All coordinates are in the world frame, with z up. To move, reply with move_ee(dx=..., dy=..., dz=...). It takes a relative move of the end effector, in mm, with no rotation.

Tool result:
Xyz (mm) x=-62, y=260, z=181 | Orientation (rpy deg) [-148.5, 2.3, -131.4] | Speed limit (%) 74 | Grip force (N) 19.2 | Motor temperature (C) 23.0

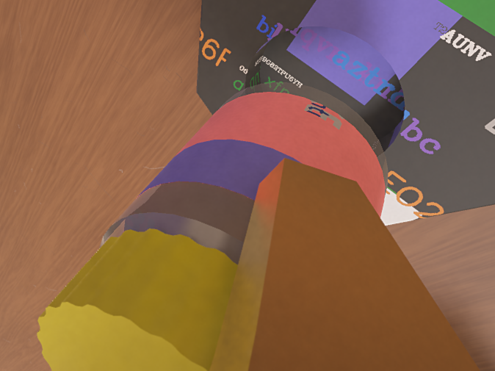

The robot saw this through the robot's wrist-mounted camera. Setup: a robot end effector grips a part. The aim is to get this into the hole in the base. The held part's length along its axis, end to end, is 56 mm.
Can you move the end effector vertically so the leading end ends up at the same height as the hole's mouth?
move_ee(dx=0, dy=0, dz=-23)
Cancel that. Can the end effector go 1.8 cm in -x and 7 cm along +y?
move_ee(dx=-18, dy=70, dz=0)
